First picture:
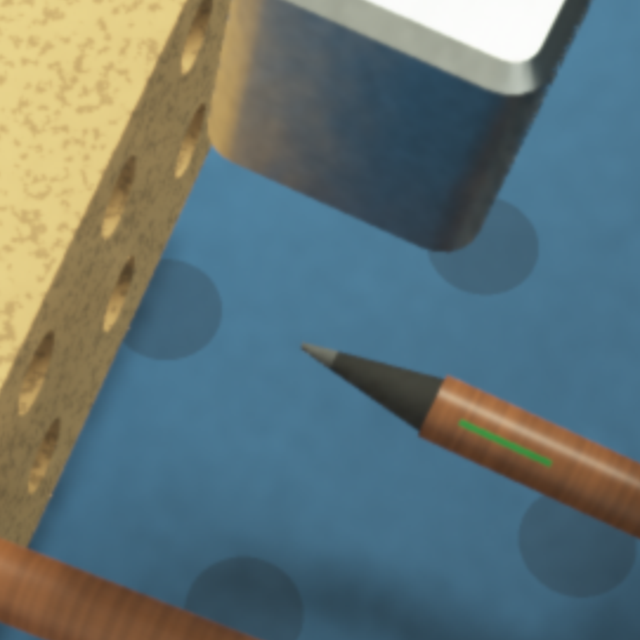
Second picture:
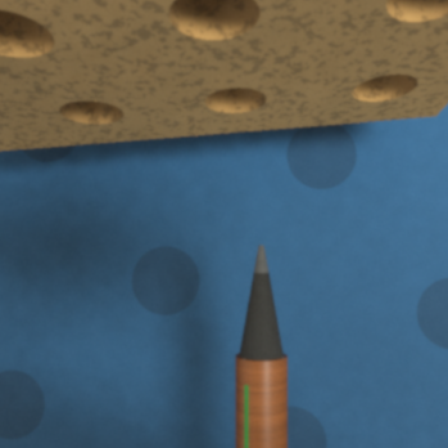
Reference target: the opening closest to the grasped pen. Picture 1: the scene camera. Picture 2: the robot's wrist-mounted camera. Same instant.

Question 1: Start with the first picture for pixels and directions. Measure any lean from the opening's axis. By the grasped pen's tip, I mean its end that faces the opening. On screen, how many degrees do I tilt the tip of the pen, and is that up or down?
4.5°, down
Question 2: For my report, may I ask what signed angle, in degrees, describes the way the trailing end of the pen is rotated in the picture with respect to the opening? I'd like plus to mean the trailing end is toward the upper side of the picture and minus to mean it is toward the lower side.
-4.5°
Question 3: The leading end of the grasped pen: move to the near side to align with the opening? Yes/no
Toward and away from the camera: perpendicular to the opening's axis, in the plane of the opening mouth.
Yes
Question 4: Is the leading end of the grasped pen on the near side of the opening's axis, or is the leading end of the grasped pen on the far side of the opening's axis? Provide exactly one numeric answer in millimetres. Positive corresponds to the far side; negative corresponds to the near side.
2
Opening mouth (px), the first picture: (119, 293)
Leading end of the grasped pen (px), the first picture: (301, 345)
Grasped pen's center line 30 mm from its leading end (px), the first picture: (547, 458)
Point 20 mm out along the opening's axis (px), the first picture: (285, 355)
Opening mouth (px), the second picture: (235, 101)
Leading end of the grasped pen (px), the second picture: (261, 245)
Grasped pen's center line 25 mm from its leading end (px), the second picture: (261, 417)
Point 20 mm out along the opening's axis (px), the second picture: (243, 237)
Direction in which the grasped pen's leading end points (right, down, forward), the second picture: [0.00, -1.00, 0.00]
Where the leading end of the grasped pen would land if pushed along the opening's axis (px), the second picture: (252, 103)
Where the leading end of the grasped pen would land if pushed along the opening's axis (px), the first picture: (127, 281)
